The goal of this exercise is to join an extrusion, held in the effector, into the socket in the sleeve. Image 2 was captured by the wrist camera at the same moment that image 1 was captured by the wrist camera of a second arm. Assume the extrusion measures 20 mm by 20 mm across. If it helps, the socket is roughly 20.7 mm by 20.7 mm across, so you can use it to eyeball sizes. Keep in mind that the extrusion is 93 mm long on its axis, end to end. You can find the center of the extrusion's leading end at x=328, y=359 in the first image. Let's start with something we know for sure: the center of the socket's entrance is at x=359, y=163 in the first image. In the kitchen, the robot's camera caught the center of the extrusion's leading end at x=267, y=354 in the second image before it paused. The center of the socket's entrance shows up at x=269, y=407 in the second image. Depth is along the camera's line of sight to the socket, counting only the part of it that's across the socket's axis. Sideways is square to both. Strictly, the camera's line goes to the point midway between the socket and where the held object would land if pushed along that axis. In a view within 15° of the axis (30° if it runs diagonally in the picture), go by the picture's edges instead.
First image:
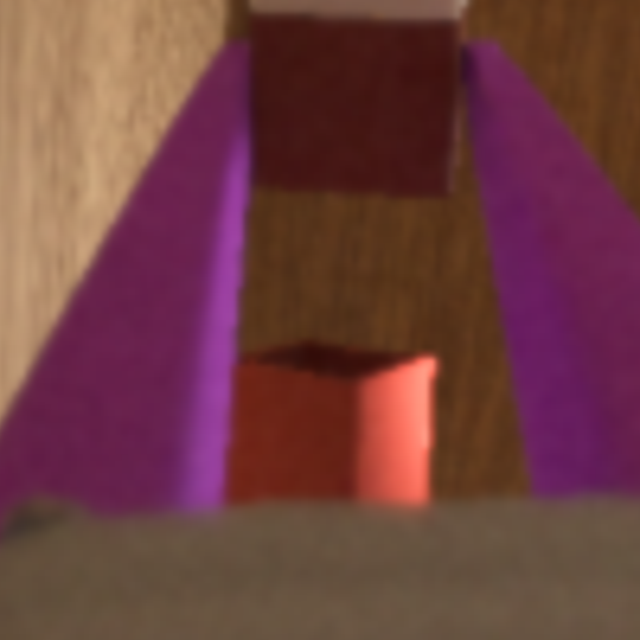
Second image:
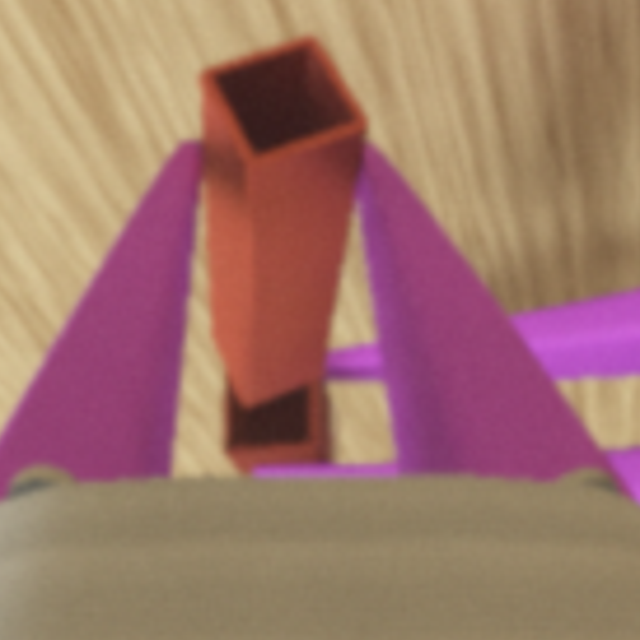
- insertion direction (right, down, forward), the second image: [0.22, 0.63, 0.75]
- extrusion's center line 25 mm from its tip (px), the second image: x=270, y=304
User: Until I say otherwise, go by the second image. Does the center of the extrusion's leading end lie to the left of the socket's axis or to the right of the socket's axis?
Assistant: right
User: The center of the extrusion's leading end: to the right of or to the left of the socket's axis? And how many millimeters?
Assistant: 5.7 mm right
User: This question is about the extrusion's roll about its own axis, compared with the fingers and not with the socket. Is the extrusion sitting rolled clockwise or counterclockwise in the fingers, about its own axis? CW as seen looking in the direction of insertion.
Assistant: counterclockwise
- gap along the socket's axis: 24.6 mm
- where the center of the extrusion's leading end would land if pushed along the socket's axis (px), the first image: x=332, y=174
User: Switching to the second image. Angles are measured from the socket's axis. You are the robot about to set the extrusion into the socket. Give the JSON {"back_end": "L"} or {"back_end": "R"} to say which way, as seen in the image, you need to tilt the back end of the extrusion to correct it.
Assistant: {"back_end": "L"}
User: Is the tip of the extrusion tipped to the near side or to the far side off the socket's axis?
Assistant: far side
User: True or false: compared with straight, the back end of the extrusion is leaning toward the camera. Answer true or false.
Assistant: true
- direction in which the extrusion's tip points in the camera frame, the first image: [0.03, -1.00, 0.06]
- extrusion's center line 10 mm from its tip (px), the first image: x=325, y=435
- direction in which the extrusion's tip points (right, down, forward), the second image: [-0.03, 0.62, 0.78]
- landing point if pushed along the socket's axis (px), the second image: x=289, y=395
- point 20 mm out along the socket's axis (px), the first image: x=354, y=311
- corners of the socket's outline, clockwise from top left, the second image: x=229, y=372, x=311, y=365, x=311, y=443, x=227, y=449
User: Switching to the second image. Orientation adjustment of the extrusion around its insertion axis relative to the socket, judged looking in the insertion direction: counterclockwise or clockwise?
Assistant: clockwise
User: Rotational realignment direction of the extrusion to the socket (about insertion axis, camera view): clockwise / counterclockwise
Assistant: clockwise
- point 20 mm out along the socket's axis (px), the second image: x=250, y=375
